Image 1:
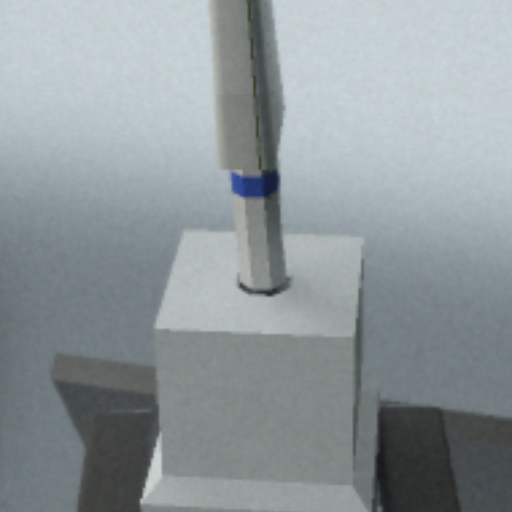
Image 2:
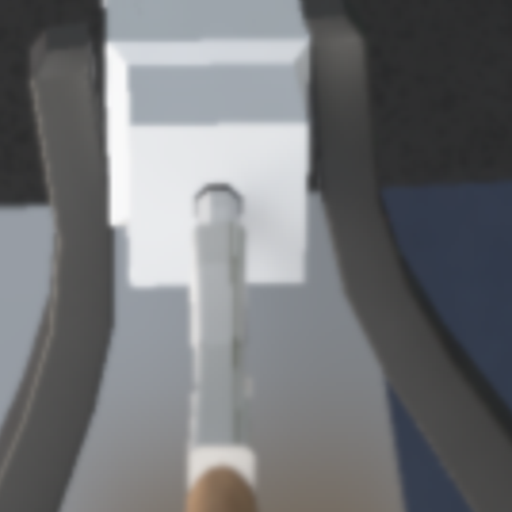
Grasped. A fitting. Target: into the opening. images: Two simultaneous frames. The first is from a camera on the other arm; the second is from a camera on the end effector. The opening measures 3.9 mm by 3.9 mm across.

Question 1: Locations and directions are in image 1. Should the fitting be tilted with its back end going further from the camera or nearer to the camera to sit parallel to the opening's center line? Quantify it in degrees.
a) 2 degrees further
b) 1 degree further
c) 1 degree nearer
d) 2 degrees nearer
a

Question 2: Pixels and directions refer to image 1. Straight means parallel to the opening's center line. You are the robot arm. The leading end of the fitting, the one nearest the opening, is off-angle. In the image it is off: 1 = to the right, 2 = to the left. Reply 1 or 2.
1

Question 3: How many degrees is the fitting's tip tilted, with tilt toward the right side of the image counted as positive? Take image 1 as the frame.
3°
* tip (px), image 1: x=263, y=277
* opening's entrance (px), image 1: x=264, y=280
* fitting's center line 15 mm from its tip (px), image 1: x=249, y=100
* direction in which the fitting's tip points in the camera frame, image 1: [0.07, 0.88, 0.48]
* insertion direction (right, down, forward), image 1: [0.01, 0.89, 0.45]
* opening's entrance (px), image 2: x=218, y=206
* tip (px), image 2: x=218, y=207
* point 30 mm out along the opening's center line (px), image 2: x=242, y=390
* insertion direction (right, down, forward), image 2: [-0.07, -0.45, 0.89]
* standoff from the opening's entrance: 0.3 mm
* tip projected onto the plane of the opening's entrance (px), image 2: x=217, y=206
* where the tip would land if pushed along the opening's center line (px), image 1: x=263, y=280
